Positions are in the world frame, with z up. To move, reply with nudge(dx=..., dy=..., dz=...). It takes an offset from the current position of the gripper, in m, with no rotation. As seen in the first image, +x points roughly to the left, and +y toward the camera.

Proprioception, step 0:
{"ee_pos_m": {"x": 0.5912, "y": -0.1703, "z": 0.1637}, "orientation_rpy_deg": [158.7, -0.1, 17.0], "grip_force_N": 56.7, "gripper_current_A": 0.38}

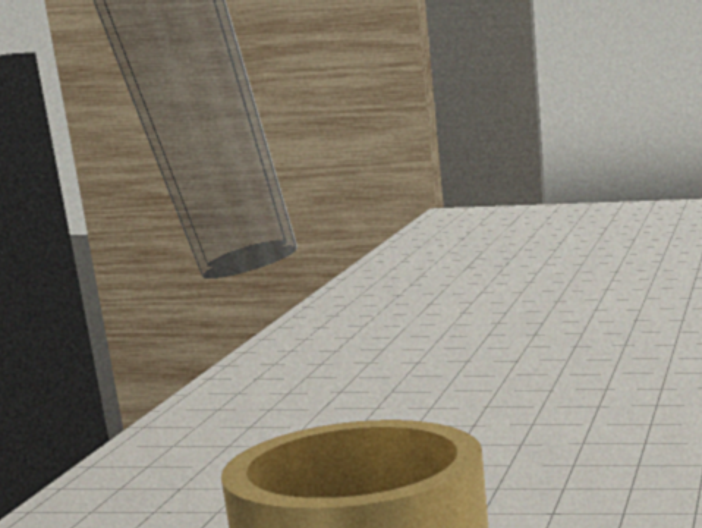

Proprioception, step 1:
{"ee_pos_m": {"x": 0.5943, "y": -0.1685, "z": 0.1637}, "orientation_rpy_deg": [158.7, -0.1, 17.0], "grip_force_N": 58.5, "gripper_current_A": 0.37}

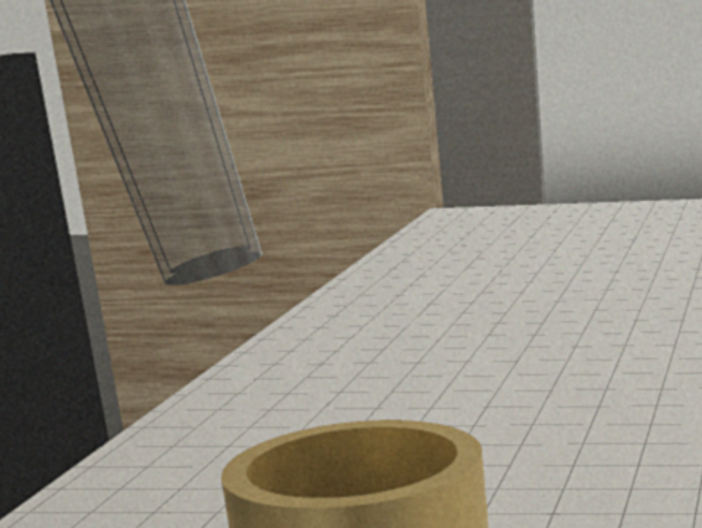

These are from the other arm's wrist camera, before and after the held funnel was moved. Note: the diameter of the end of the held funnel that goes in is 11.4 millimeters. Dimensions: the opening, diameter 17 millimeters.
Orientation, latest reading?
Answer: [158.7, -0.1, 17.0]
